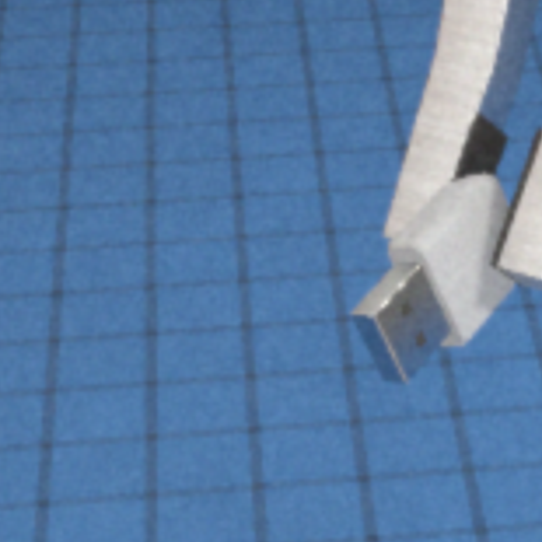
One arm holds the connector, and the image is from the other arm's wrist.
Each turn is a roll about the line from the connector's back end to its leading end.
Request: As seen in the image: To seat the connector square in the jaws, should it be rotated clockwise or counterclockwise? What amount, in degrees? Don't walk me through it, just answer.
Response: 16 degrees clockwise

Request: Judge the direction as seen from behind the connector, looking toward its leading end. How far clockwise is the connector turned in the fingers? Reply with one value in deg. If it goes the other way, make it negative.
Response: 16

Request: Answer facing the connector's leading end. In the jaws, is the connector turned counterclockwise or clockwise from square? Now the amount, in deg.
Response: 16 degrees counterclockwise

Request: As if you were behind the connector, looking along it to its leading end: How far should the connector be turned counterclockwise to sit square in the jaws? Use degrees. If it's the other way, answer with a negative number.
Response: 16
